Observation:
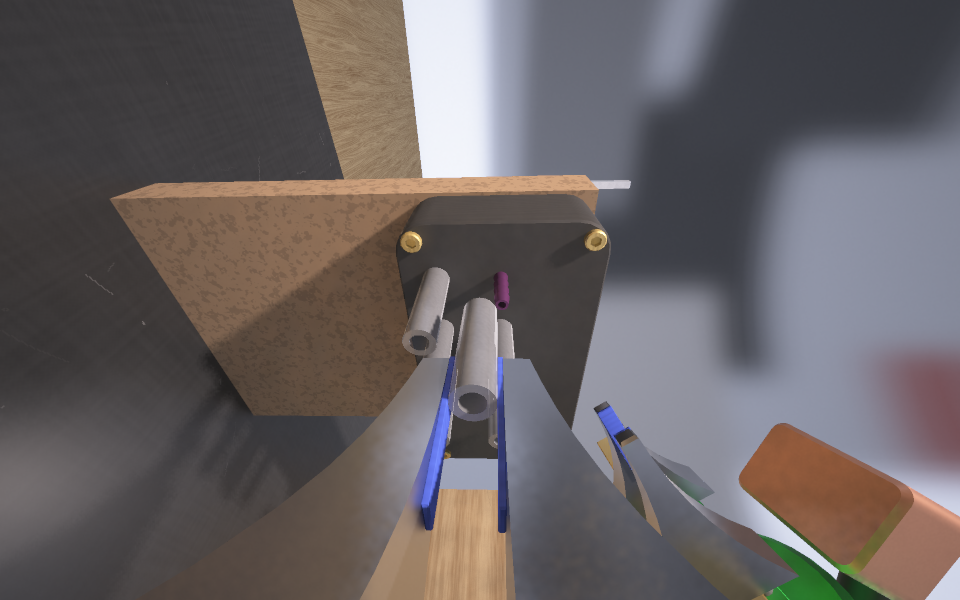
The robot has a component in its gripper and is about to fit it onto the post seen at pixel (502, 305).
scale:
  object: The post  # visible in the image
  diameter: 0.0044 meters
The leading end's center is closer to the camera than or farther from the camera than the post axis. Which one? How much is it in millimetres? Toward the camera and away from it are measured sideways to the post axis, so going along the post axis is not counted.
Closer, 4.4 mm

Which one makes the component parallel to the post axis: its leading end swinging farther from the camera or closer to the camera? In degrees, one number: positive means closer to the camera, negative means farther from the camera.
6

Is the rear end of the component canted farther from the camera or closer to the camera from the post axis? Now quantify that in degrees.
Closer, 6°

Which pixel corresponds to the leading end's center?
(480, 312)

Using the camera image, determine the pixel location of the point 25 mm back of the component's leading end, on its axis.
(474, 385)

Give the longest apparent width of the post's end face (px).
13 px

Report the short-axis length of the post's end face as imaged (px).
10 px

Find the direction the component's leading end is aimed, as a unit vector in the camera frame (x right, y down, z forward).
[0.04, -0.47, 0.88]

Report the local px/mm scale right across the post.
3.7

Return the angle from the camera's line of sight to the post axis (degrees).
36°

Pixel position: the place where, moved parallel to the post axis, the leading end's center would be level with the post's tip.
(481, 291)

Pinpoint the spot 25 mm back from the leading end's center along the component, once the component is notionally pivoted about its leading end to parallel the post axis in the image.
(476, 397)
